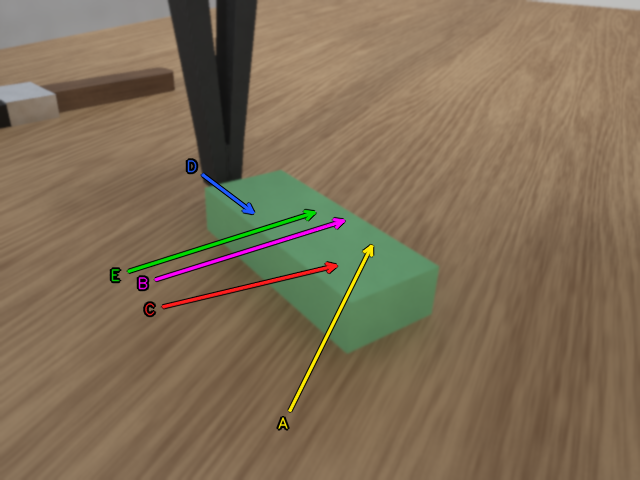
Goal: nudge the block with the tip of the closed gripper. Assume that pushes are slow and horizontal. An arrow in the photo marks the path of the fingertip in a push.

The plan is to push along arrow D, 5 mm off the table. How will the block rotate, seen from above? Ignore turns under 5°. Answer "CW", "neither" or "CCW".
neither
